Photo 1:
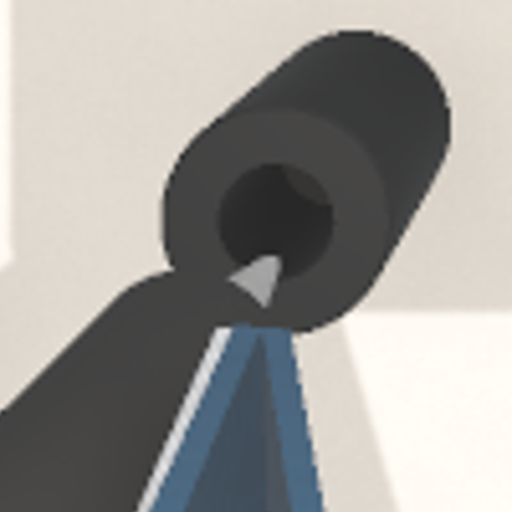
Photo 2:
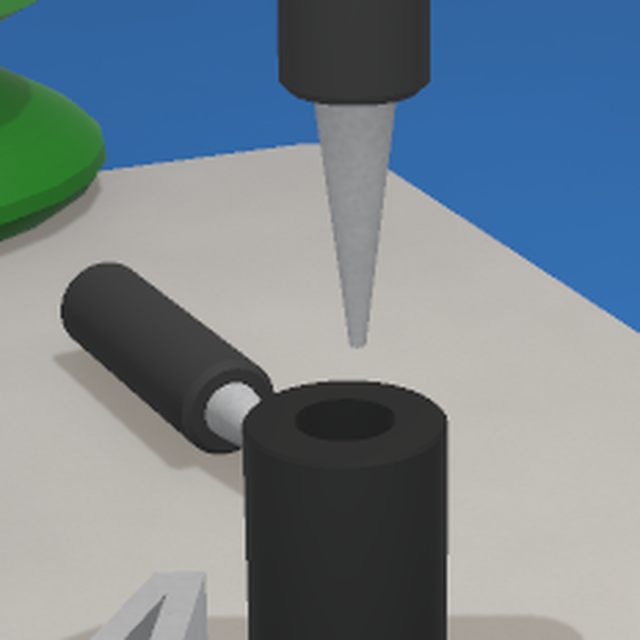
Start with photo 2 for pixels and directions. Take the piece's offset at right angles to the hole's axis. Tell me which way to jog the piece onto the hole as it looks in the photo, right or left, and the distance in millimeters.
Left, 1.3 millimeters
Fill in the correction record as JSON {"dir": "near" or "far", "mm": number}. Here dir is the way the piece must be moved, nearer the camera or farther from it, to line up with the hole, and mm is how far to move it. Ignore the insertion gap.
{"dir": "far", "mm": 1.4}
